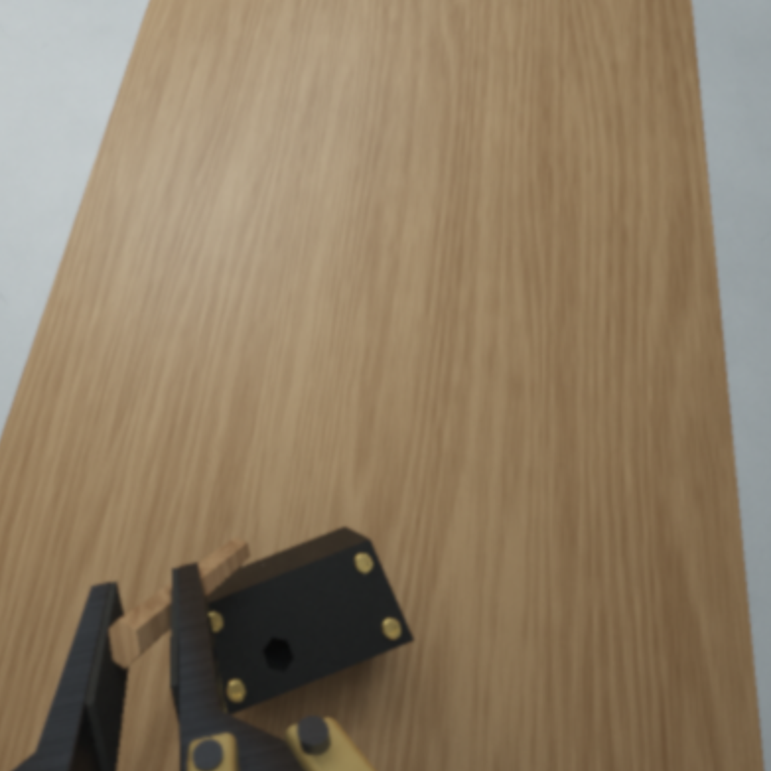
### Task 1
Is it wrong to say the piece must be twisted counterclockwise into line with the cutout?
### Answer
No

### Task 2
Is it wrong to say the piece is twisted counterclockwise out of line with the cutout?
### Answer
Yes

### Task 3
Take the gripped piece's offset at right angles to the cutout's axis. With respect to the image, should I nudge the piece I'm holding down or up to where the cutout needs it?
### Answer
down

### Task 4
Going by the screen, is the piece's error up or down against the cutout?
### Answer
The error is up on the screen.

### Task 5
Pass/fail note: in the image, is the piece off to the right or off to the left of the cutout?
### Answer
Off to the left

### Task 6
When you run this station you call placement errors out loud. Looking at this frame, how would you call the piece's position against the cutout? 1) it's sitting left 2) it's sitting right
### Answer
1

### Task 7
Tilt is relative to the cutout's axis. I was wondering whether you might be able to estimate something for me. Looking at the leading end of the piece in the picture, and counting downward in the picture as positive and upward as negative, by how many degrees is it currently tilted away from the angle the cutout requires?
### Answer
-5.4°

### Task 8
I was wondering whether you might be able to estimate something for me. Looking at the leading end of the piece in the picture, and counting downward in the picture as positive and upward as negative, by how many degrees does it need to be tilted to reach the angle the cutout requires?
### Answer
+5.4°

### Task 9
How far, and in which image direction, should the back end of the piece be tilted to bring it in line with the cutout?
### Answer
20.3° to the right

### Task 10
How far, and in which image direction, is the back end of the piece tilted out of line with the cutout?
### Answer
20.3° to the left

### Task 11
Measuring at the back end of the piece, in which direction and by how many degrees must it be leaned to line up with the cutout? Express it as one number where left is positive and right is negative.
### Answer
-20.3°
